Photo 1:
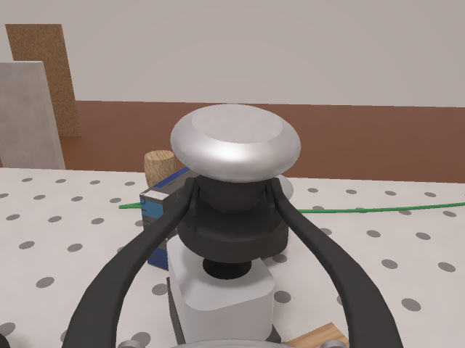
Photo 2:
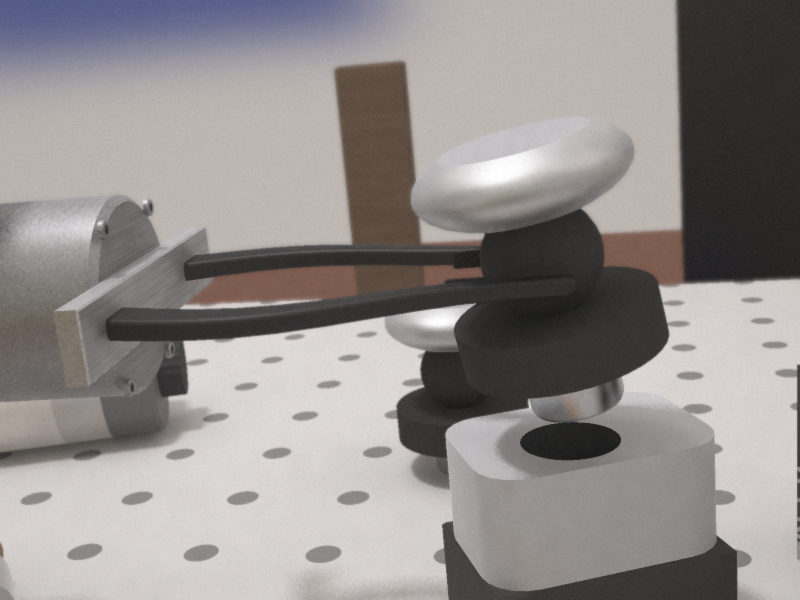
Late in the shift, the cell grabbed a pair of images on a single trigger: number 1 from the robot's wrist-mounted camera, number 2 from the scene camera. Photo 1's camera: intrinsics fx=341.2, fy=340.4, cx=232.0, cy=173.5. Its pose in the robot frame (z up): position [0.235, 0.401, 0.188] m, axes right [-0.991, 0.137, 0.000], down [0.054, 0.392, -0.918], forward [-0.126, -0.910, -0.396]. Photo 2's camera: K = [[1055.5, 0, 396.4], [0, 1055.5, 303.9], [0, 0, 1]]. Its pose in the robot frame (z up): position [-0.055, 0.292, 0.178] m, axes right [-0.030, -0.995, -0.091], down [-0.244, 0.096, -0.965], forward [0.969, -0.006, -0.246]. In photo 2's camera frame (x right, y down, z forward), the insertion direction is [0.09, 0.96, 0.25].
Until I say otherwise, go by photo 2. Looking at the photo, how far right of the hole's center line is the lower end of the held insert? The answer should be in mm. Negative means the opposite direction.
+2.8

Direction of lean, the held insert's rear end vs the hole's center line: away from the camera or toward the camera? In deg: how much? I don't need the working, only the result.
toward, 4.4 deg
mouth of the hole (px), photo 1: [227, 263]
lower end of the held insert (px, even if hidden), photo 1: [227, 243]
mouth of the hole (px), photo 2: [570, 440]
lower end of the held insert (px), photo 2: [578, 401]
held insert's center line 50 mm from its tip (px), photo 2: [534, 229]
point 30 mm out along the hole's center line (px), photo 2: [564, 336]
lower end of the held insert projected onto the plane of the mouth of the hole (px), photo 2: [580, 439]
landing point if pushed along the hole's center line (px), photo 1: [227, 259]

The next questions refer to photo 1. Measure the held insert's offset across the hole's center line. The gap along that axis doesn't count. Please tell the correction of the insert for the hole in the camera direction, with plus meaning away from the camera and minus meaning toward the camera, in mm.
-2.8 mm

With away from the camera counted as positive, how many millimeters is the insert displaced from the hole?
2.8 mm

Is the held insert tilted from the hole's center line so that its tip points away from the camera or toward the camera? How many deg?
away, 10.5 deg
